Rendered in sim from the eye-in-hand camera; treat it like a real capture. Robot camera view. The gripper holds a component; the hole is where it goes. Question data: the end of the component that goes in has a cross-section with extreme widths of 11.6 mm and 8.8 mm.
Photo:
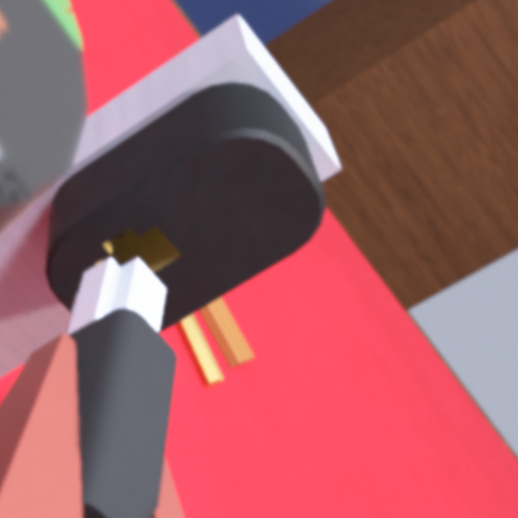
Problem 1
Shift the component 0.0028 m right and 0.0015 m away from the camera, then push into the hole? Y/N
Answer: No. Swing the component's tail end 9° right, pivoting on its tip. Then make that move, and push it straight in.

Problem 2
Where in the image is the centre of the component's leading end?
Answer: (120, 289)

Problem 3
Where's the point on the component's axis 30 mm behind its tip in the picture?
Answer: (87, 439)

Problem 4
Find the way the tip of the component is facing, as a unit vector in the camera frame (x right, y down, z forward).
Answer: [0.15, -0.47, 0.87]

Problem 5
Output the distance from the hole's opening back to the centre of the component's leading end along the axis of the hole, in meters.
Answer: 0.0095 m

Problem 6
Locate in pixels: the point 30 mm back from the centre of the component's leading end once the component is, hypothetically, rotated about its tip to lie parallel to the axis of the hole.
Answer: (124, 439)

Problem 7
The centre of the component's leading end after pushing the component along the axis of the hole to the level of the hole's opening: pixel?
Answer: (120, 252)
